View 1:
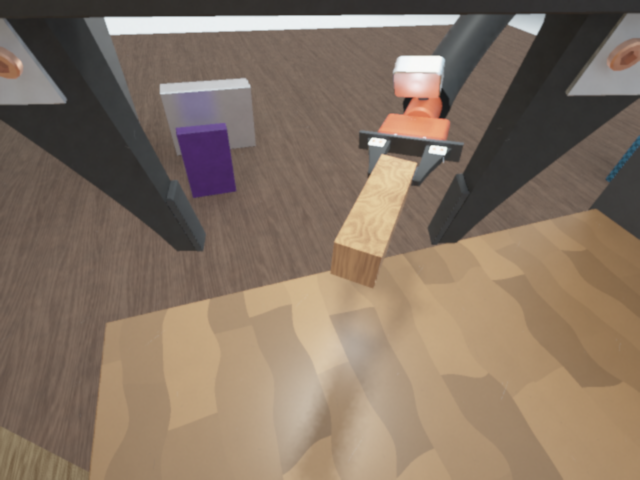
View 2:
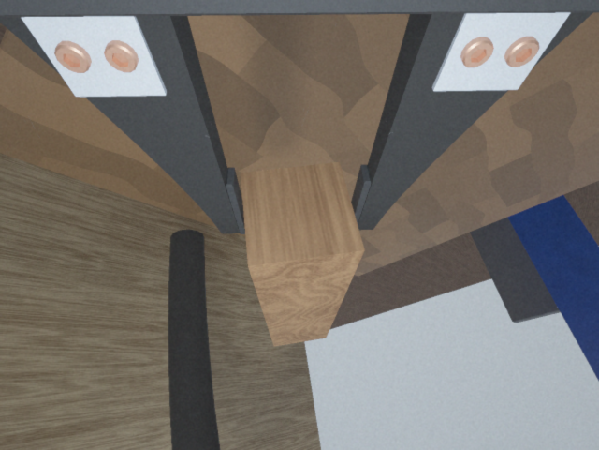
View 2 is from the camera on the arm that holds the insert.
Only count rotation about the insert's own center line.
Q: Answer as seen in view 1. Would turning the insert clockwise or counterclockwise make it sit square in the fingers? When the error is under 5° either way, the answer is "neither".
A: counterclockwise
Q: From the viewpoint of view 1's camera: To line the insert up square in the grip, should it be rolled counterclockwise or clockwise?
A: counterclockwise
